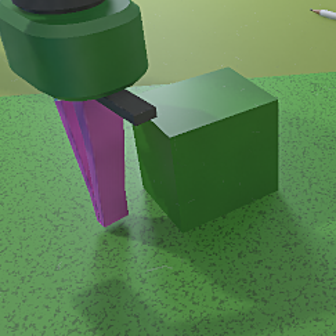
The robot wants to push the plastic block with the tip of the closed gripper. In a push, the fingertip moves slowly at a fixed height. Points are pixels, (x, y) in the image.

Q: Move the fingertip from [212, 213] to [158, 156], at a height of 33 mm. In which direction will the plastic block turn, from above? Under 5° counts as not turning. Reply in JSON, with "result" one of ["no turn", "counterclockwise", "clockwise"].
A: {"result": "clockwise"}
